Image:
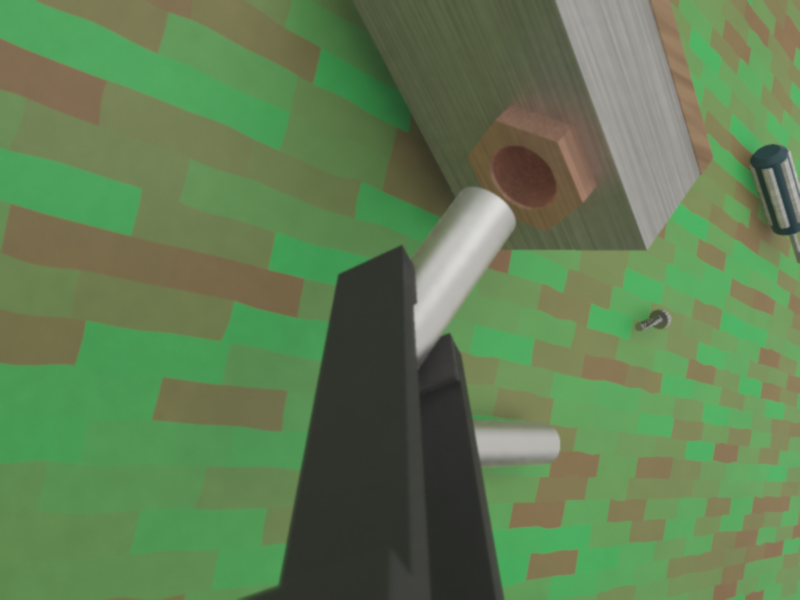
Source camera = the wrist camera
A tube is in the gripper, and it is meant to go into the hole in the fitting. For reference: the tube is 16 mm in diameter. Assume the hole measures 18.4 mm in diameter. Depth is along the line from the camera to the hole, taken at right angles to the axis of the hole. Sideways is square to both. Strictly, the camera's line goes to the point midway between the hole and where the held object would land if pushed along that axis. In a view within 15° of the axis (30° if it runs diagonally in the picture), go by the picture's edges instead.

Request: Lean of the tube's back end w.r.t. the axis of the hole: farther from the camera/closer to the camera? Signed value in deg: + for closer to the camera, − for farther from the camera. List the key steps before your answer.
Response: If it were straight, the tube would be seen about 52° from end-on
It's seen about 59° from end-on
Its back end leans 59 - 52 = 7° farther from the camera, so its tip points closer to the camera
So: -7
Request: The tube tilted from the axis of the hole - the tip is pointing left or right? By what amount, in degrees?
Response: left, 6°
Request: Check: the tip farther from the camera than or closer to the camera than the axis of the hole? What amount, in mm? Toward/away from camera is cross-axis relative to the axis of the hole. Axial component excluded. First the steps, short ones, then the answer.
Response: Tip at [486, 210], hole at [522, 178]
Gap along the axis ≈ 13.5 mm
Pushed straight in, it lands at [515, 179]
Its miss has a component of 4.8 px farther from the camera
Scale that way ≈ 2.73 px/mm
Offset = 4.8 / 2.73 = 1.8 mm
So: farther, 1.8 mm
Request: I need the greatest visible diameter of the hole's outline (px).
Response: 72 px
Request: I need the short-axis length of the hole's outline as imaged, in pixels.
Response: 50 px
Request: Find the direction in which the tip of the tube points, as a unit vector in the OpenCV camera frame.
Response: [0.56, -0.76, 0.33]
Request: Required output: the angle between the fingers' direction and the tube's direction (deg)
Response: 50°
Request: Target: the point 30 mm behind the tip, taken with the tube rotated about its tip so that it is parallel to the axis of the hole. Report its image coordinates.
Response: [413, 290]
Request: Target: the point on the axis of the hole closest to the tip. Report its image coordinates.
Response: [493, 210]
